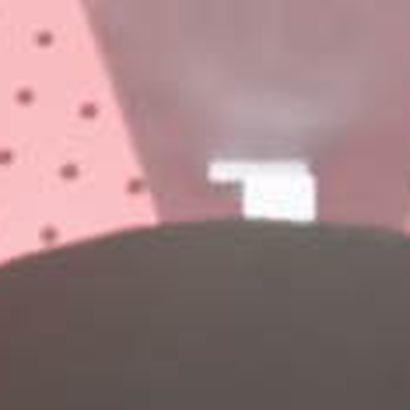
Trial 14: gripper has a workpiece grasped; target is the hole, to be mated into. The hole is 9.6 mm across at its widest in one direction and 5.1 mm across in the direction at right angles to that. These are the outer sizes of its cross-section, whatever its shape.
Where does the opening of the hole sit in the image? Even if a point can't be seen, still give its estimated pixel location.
(259, 192)
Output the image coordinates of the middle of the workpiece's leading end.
(278, 179)
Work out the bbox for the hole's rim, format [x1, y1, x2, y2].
[224, 185, 293, 198]
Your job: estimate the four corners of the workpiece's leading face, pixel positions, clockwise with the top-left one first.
(246, 172), (313, 175), (309, 187), (243, 184)
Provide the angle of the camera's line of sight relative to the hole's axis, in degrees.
69°
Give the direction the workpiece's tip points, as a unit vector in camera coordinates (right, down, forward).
[0.00, -0.95, 0.30]
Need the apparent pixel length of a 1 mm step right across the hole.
7.0
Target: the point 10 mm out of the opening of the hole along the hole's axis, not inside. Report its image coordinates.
(259, 259)
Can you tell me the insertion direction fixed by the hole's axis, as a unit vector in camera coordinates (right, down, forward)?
[0.00, -0.95, 0.30]
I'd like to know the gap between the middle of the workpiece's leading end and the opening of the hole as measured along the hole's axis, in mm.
1.3 mm
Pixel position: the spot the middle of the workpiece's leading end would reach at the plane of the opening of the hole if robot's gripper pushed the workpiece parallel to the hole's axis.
(278, 170)
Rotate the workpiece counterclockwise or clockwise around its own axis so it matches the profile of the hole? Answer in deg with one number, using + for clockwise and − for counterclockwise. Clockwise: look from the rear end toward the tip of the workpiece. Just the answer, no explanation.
-7
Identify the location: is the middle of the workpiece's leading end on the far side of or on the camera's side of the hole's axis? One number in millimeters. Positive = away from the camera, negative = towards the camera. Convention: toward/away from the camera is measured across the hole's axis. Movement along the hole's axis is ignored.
-8.3
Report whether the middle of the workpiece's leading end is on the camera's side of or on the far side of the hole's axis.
camera's side
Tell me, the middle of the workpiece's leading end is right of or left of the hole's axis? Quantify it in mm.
right, 2.5 mm
